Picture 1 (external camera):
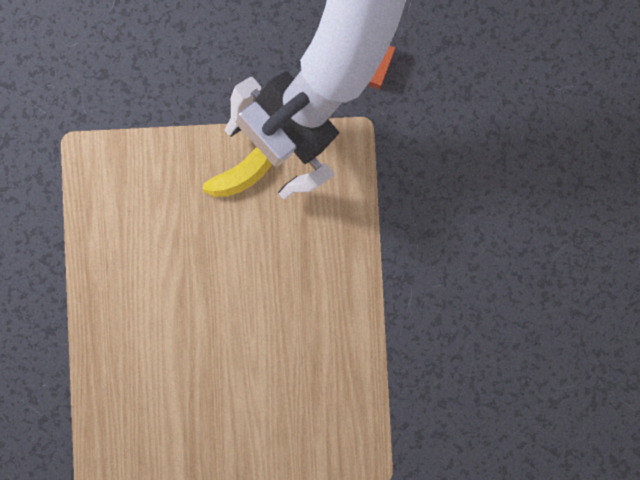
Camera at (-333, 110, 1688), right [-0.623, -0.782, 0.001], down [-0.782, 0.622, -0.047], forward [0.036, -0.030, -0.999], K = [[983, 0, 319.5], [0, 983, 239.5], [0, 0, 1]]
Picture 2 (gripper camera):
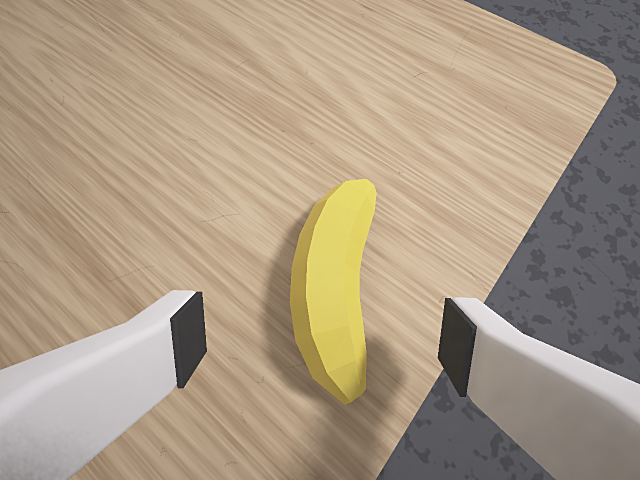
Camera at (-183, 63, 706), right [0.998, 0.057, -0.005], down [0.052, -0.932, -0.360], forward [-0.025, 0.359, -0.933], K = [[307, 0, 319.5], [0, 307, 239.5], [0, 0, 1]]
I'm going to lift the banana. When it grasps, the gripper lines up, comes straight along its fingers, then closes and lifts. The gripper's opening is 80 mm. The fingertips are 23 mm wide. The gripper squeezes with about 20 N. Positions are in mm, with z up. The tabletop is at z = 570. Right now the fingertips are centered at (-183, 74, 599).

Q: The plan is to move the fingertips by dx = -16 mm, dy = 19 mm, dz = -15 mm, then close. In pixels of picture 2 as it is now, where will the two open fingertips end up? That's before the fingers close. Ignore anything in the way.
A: (189, 276) and (384, 281)

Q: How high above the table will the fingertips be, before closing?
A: 13 mm

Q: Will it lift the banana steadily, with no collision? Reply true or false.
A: true
